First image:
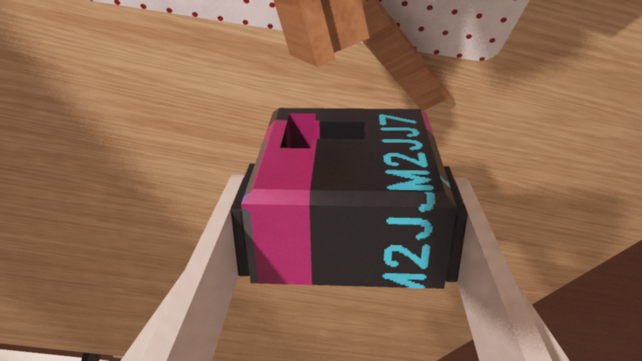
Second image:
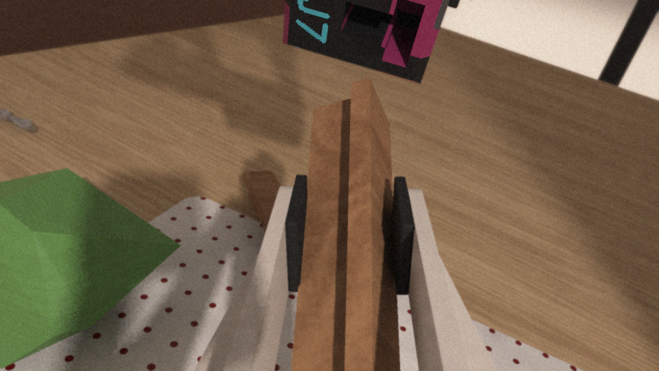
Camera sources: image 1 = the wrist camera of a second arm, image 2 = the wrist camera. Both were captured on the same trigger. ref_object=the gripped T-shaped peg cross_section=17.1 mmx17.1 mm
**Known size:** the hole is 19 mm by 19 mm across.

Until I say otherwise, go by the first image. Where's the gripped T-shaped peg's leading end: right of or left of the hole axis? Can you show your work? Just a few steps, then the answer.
Tip at x=333, y=48, hole at x=324, y=129
Gap along the axis ≈ 14.7 mm
Pushed straight in, it lands at x=333, y=103
Its miss has a component of 8.5 px right
Scale that way ≈ 3.99 px/mm
Offset = 8.5 / 3.99 = 2.1 mm
Answer: right

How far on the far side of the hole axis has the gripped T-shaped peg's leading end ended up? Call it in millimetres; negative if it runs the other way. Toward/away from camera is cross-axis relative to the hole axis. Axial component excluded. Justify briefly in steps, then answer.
The first image: tip at x=333, y=48, hole at x=324, y=129
The second image: tip at x=349, y=110, hole at x=379, y=27
Let g be the gap along the axis, d the offset away from the first image's camera, and s the offset to the right in the first image
s ≈ 2.1 mm
In the first image it looks 20.2 mm out along the axis: 0.9 g + 0.43 d = 20.2
In the second image it looks 21.8 mm out along the axis: 0.58 g + 0.8 d + 0.14 s = 21.8
Solving: g = 14.7 mm, d = 16.2 mm
Answer: 16.2

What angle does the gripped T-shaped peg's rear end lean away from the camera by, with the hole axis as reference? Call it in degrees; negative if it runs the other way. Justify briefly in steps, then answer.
If it were straight, the gripped T-shaped peg would be seen about 74° from end-on
It's seen about 74° from end-on
Its rear end leans 74 - 74 = 0°
Answer: 0

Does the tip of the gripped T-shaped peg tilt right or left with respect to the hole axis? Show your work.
Tip at x=333, y=48
10 mm back along its center line: x=322, y=8
If it were straight, that would be at x=333, y=6
The difference has a component of 10.3 px left
At about 4.19 px/mm, that's 10.3 / 4.19 = 2.5 mm
Its rear end leans asin(2.5 / 10) = 14° that way, so its tip points right
Answer: right

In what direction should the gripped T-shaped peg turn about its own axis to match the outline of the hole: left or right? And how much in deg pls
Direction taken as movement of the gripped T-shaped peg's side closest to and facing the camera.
left, 29 deg
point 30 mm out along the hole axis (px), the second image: x=348, y=105
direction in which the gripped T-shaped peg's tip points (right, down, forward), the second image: [0.04, -0.79, 0.61]
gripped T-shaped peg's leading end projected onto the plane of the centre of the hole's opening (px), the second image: x=362, y=75
